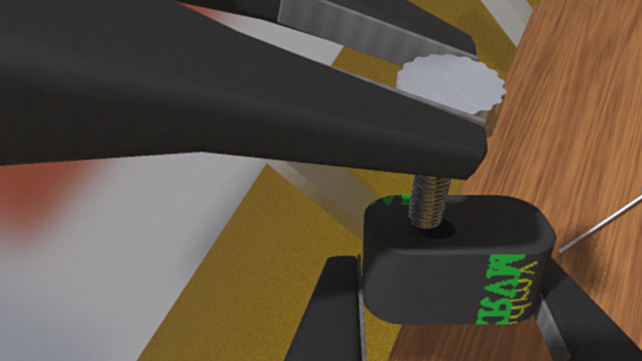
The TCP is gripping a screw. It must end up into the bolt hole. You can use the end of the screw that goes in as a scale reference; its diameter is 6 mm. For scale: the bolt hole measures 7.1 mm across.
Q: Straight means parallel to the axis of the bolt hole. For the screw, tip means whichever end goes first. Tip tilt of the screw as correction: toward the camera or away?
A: As correction, the tip should be tilted 15° toward the camera.
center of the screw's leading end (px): [424, 216]
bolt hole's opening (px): [435, 227]
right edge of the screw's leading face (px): [441, 219]
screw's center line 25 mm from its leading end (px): [450, 87]
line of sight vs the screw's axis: 44°
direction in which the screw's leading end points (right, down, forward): [-0.05, 0.64, 0.77]
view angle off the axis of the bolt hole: 58°
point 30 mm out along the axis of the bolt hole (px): [458, 45]
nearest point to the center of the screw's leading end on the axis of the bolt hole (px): [436, 217]
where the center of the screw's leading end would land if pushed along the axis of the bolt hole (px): [423, 226]
